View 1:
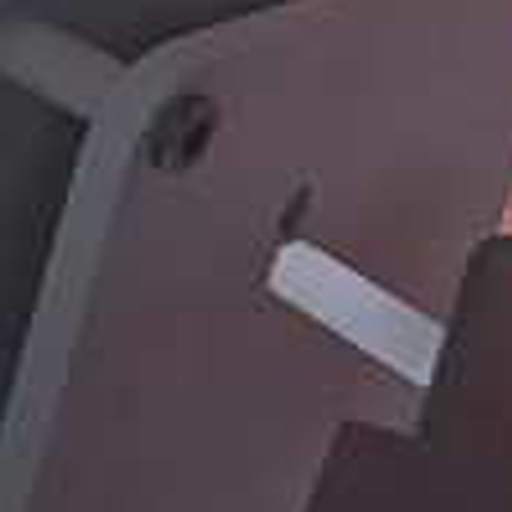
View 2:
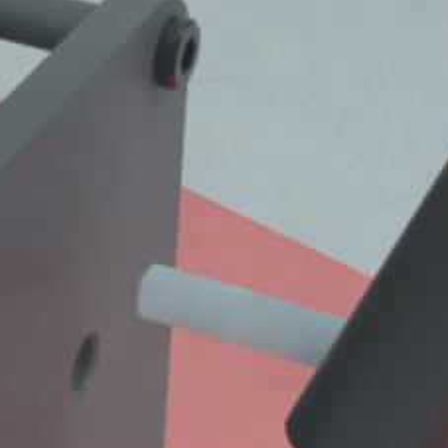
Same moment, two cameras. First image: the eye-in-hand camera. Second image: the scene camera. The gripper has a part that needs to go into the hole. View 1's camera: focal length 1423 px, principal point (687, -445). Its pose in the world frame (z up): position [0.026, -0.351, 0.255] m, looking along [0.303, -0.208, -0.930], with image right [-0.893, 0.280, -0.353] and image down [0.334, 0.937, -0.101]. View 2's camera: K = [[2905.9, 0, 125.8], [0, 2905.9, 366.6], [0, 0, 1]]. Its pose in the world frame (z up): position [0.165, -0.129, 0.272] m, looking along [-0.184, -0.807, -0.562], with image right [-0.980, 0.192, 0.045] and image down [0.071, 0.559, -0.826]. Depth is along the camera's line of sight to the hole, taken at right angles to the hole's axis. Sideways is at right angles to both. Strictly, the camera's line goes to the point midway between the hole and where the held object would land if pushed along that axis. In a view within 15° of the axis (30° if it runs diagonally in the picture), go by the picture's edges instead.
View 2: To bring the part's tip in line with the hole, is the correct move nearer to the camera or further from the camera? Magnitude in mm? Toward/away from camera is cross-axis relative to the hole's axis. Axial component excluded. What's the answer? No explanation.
further, 5.0 mm

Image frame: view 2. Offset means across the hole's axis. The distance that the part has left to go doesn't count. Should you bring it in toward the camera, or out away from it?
Out away from it

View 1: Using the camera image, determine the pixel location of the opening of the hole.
(299, 209)

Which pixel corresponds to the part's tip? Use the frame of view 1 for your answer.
(280, 260)

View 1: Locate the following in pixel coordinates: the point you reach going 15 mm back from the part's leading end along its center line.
(414, 344)

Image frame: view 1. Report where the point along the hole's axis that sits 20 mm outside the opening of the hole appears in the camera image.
(471, 301)

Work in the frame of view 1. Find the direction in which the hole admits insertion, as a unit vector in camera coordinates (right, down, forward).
[-0.89, -0.26, 0.37]

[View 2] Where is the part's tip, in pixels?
(141, 288)

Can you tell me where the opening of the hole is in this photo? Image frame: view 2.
(86, 363)

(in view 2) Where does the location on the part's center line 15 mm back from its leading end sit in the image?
(306, 336)

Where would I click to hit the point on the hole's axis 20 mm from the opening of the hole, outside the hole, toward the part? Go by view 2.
(304, 425)

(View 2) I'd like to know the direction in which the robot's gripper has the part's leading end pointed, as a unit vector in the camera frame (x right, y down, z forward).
[-0.90, -0.27, 0.35]

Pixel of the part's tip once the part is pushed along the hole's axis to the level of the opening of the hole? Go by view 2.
(91, 274)

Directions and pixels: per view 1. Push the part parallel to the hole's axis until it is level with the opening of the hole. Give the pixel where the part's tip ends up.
(241, 238)

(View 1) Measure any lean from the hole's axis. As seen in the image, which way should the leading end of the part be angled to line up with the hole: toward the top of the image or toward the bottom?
bottom
